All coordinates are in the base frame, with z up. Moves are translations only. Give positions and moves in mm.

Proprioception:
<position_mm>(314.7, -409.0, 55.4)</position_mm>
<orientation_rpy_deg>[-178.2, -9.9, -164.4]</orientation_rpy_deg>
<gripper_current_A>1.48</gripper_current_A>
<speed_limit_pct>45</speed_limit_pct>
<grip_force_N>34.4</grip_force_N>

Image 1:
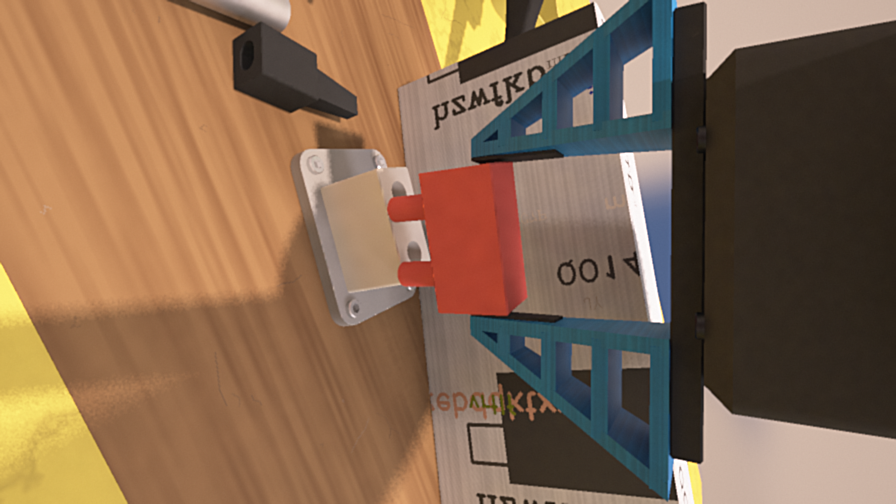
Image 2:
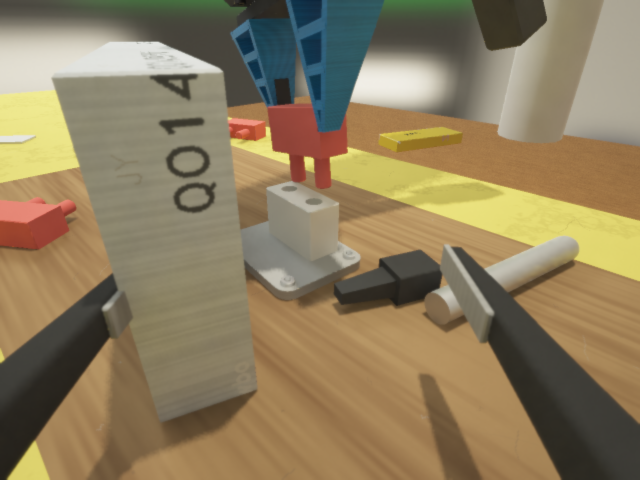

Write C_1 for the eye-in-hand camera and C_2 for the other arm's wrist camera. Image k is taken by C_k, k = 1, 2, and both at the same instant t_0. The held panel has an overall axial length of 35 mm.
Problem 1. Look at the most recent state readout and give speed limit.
45%
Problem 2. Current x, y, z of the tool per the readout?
(314.7, -409.0, 55.4)
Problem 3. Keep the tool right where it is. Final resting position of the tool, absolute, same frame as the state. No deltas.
(314.7, -409.0, 55.4)
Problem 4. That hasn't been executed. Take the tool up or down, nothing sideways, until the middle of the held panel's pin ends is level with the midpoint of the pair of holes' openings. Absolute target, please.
(314.7, -409.0, 53.6)
